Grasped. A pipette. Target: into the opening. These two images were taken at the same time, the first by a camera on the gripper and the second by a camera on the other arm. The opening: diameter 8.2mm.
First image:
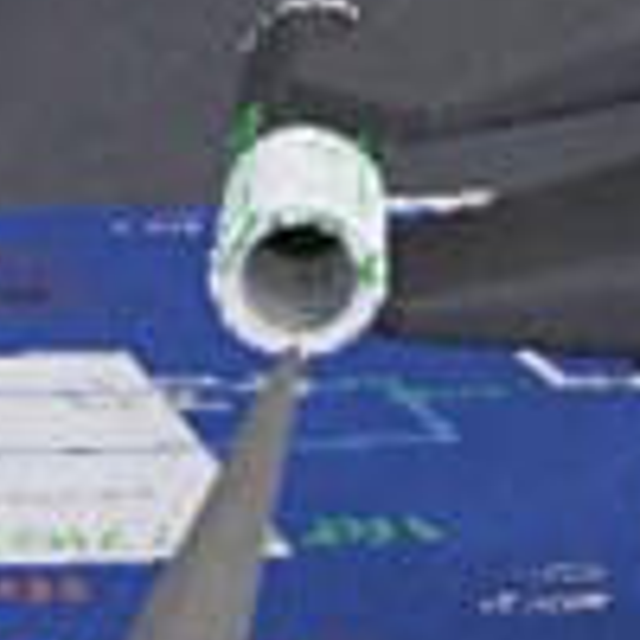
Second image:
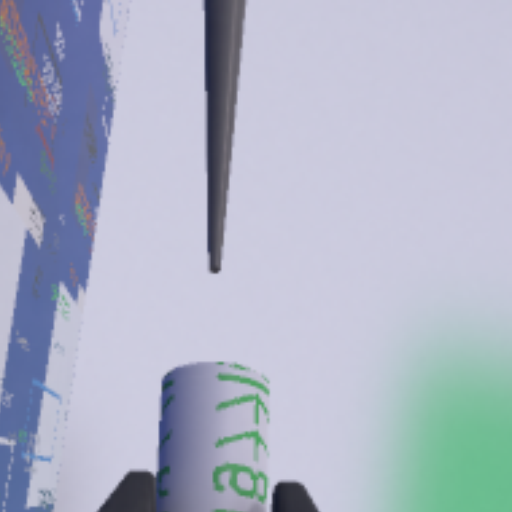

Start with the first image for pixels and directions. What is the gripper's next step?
Swing the pipette's back end 6° to the right, pivoting on its tip. Move the pipette 0.6 mm nearer to the camera. Then slide it straight in.
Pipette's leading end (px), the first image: (293, 353)
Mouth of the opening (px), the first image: (297, 279)
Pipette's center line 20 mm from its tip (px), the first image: (252, 468)
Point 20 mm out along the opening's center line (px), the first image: (290, 382)
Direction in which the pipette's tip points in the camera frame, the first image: [0.30, -0.45, 0.84]
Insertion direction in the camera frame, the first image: [0.21, -0.46, 0.86]
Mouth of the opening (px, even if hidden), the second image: (215, 380)
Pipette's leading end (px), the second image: (214, 269)
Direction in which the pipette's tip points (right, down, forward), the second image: [-0.07, 0.91, -0.42]
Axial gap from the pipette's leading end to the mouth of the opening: 13.2 mm
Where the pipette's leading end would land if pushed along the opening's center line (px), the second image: (210, 379)
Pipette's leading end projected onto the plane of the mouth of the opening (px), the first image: (297, 287)
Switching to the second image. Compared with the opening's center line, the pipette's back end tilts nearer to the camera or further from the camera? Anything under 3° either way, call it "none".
Further
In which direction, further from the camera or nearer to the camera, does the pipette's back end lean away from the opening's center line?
Further
